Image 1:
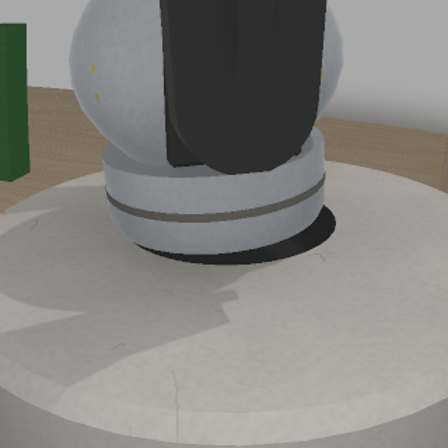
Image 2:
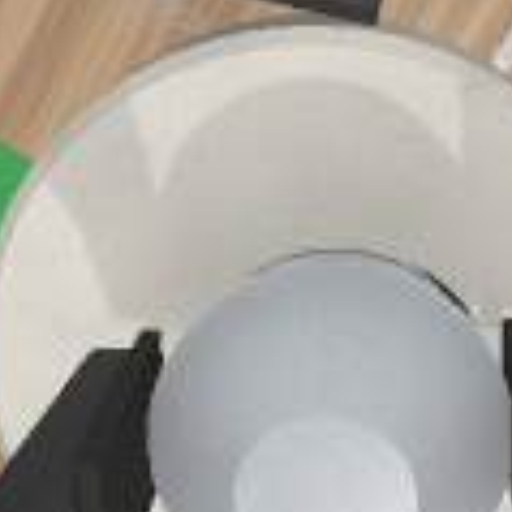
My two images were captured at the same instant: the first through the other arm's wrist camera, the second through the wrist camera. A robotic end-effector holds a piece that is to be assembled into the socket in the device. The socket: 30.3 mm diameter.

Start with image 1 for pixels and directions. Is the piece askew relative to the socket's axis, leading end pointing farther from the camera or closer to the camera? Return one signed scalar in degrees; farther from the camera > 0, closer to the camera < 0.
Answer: 1.0
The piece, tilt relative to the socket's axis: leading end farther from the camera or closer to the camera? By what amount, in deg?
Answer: Farther, 1.0°
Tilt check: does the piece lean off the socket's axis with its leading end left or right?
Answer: Right
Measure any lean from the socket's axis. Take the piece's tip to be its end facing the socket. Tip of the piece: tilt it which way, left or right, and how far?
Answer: 3.1° to the left
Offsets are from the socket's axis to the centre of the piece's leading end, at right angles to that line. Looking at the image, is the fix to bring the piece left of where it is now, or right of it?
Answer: The fix is to bring it right.
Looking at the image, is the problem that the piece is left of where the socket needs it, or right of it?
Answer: It's left of it.
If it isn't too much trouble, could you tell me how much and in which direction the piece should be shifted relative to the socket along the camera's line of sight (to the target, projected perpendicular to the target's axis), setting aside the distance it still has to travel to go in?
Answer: 2.4 mm away from the camera
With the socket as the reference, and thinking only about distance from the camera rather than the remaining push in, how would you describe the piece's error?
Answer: Closer to the camera than the target
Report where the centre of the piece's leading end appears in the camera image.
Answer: (217, 208)
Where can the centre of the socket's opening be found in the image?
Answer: (230, 218)
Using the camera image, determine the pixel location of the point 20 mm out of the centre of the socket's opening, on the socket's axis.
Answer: (228, 79)
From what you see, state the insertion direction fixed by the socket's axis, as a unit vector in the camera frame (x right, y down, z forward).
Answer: [0.00, 0.93, 0.36]
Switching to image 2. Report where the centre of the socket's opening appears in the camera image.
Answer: (354, 380)
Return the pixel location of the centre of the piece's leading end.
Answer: (337, 369)
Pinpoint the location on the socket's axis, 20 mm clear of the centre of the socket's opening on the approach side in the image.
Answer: (352, 456)
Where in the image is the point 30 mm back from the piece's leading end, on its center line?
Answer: (327, 476)
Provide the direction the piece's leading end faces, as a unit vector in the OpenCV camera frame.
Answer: [0.14, -0.13, 0.98]
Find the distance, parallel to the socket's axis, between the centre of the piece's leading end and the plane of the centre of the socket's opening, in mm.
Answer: 2.4 mm
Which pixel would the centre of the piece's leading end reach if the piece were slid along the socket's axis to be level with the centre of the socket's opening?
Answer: (337, 362)
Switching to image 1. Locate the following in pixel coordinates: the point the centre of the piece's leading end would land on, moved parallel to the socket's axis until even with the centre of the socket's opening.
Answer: (218, 225)
